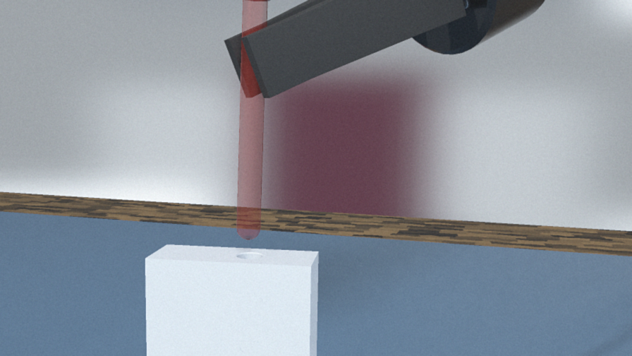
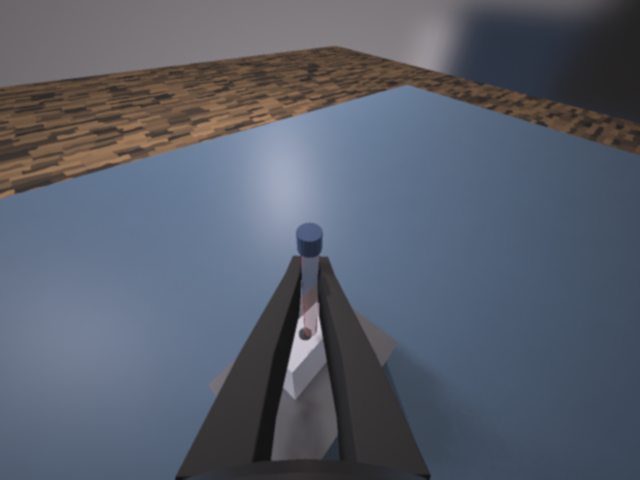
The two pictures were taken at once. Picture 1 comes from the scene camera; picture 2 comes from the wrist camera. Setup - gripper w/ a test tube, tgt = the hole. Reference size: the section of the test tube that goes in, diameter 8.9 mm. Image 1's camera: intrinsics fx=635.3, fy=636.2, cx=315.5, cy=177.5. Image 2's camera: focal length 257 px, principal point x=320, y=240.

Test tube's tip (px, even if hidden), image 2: x=310, y=332
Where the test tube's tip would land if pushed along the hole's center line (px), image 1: x=248, y=253
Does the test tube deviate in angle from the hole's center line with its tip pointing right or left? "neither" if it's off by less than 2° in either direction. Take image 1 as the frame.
neither
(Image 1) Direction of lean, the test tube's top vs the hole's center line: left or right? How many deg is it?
1° right
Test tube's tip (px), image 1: x=248, y=239
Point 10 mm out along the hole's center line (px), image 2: x=305, y=327
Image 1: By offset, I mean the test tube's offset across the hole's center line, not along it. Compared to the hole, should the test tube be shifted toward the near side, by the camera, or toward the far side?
Toward the near side, 4 mm.
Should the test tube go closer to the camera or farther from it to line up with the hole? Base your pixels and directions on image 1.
Closer
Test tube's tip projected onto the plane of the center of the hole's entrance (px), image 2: x=310, y=335
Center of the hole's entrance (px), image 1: x=249, y=255
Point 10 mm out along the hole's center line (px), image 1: x=249, y=229
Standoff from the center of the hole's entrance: 5 mm
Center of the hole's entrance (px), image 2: x=305, y=333
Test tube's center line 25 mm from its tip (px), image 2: x=310, y=315
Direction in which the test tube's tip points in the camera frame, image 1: [-0.04, 0.99, 0.13]
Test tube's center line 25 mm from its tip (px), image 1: x=250, y=173
